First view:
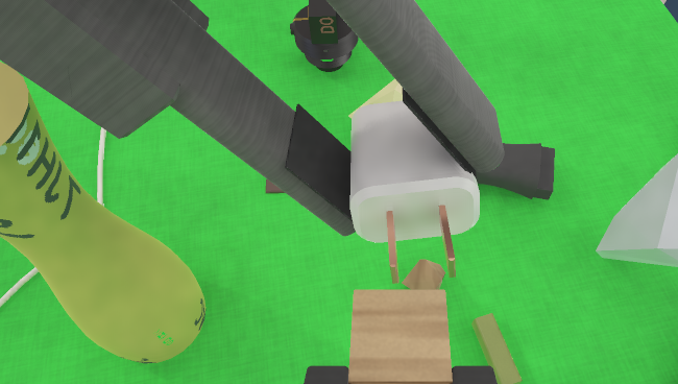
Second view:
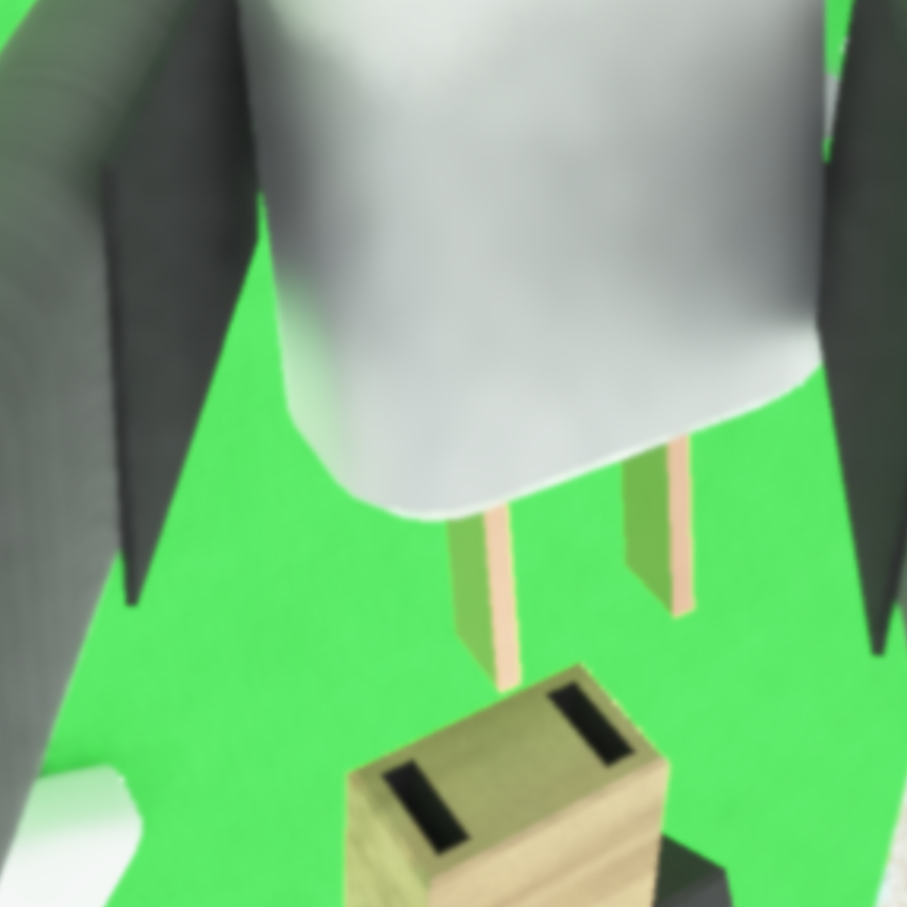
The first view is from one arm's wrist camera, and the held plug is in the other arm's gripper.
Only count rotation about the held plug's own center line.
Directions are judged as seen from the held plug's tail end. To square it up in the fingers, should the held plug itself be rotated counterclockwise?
No
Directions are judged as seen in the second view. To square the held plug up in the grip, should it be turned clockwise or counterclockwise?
Clockwise
